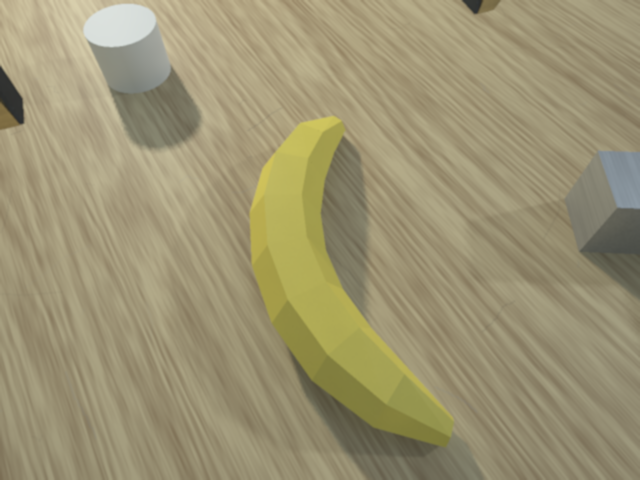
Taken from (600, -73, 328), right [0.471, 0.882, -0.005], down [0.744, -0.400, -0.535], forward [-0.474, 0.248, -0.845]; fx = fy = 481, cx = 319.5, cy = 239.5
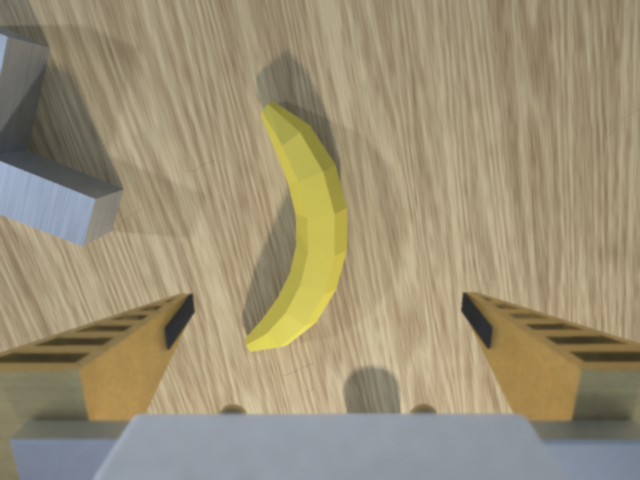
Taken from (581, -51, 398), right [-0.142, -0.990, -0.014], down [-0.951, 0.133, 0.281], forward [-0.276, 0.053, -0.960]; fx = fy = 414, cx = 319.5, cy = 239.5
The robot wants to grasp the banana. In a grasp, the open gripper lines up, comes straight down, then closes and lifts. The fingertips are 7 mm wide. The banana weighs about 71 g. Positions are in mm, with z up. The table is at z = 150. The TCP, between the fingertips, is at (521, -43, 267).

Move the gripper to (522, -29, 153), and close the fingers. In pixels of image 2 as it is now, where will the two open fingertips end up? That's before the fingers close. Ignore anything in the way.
(227, 224) and (378, 223)

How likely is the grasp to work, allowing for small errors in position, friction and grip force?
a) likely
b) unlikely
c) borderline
a

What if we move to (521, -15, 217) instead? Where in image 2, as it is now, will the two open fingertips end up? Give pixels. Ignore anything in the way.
(167, 265) and (365, 263)

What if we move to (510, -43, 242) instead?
(218, 300) and (443, 299)
